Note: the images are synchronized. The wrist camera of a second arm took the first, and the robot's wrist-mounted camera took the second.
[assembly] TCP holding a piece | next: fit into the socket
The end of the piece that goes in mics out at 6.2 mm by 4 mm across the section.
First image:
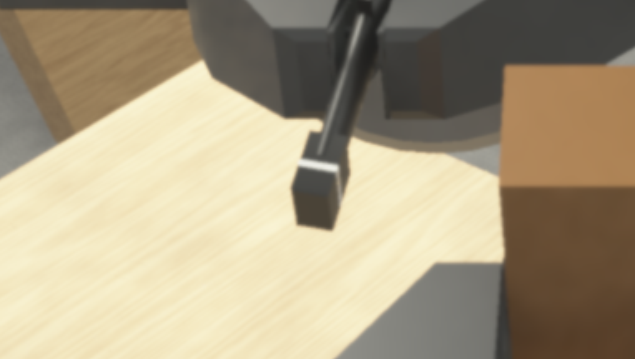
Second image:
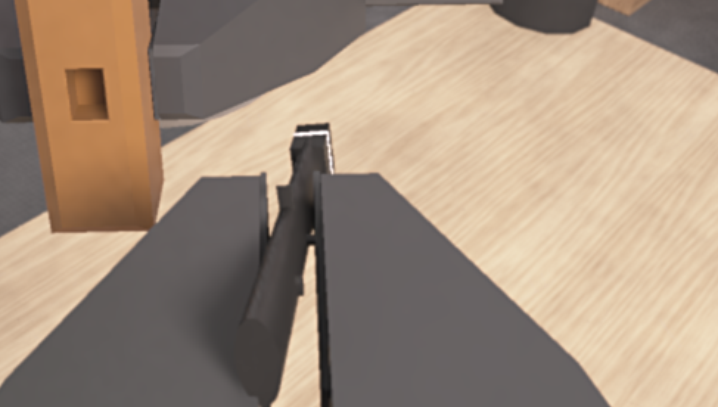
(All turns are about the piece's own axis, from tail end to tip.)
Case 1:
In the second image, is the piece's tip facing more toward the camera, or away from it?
away

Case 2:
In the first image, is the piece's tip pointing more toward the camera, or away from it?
toward

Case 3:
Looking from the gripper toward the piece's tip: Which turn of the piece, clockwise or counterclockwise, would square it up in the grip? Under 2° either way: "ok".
clockwise
